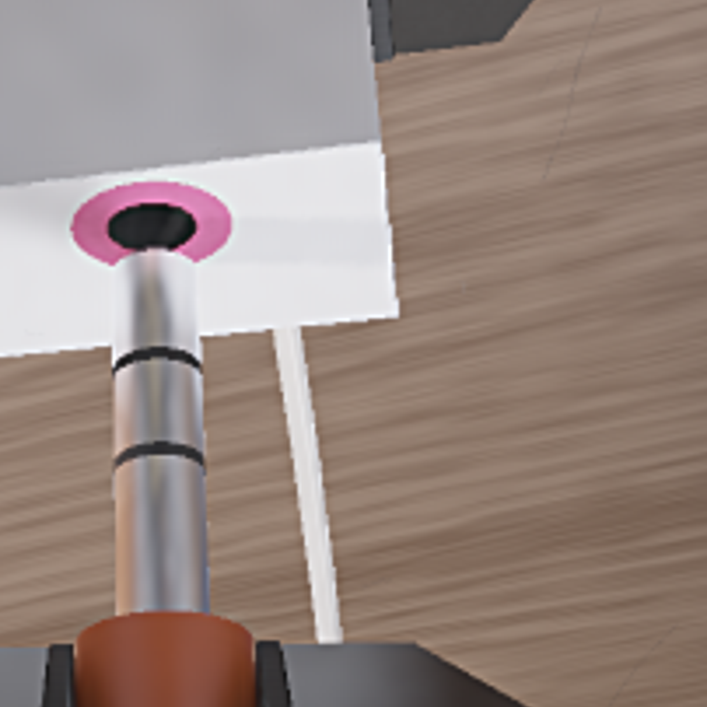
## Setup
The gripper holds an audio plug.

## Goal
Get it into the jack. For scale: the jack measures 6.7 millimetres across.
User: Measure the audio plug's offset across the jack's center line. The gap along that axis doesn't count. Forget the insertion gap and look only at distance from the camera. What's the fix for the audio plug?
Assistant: Move it toward the camera.
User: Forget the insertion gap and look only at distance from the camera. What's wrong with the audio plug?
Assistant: Too far from the camera.
